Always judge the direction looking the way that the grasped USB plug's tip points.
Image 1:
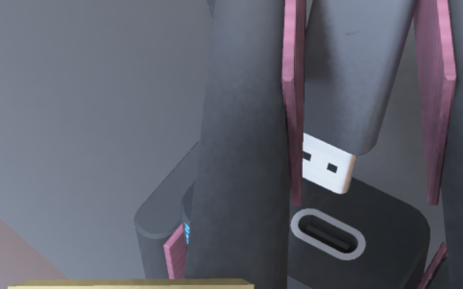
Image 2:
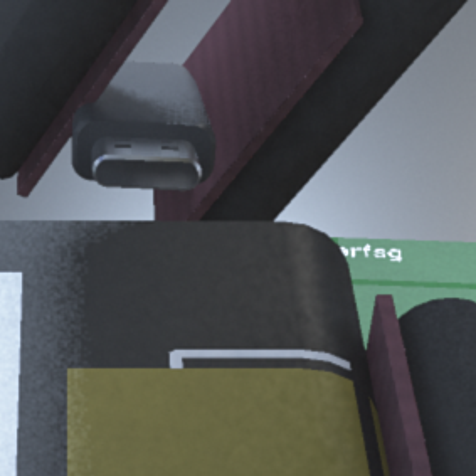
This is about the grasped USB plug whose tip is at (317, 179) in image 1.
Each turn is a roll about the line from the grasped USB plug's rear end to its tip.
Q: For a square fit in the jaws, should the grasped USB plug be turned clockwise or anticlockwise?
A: anticlockwise
